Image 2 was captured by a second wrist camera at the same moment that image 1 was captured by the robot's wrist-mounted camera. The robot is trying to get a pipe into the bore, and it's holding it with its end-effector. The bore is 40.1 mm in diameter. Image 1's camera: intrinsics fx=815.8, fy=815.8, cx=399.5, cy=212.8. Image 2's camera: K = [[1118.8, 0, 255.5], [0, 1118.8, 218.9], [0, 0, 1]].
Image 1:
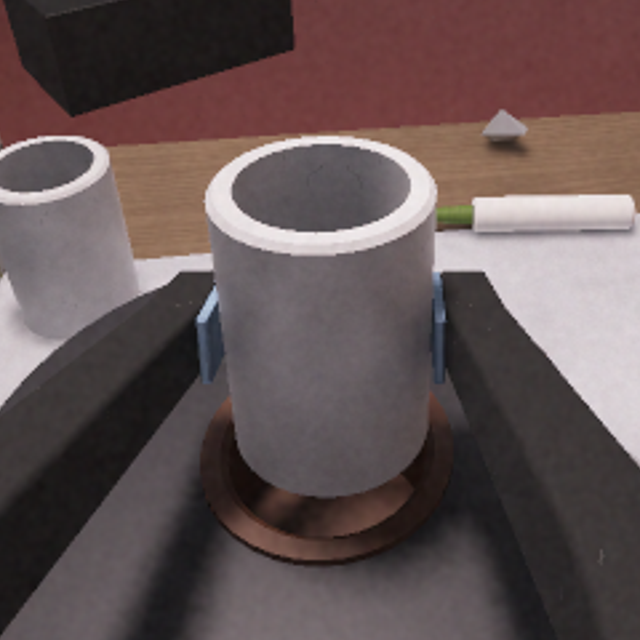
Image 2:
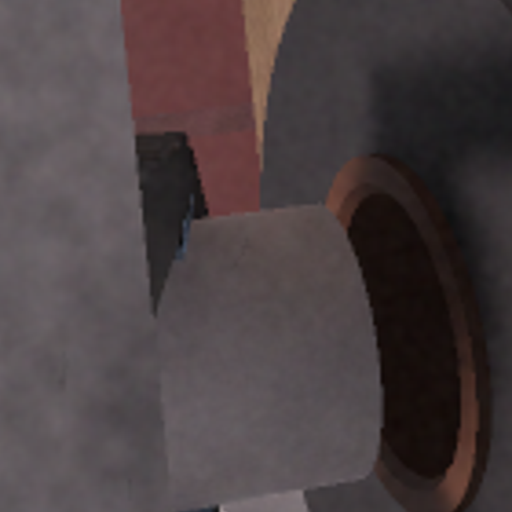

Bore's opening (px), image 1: (328, 443)
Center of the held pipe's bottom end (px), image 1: (332, 419)
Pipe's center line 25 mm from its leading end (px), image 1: (327, 318)
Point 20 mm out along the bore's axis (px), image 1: (322, 374)
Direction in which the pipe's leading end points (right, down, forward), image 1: [-0.01, 0.85, 0.52]
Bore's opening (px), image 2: (387, 336)
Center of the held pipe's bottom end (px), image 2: (334, 339)
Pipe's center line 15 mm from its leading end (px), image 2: (227, 356)
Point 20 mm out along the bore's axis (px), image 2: (250, 363)
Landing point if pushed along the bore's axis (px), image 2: (388, 329)
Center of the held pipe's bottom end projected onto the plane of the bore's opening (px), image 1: (334, 445)
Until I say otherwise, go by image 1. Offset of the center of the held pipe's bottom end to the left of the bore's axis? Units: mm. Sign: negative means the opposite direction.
-1
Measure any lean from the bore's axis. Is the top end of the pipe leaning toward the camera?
No
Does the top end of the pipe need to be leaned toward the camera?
Yes
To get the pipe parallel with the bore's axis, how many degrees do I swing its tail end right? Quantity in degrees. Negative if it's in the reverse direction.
-0.8
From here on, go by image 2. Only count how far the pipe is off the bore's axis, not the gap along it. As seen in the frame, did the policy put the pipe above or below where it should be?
Above
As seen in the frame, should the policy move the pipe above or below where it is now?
Below
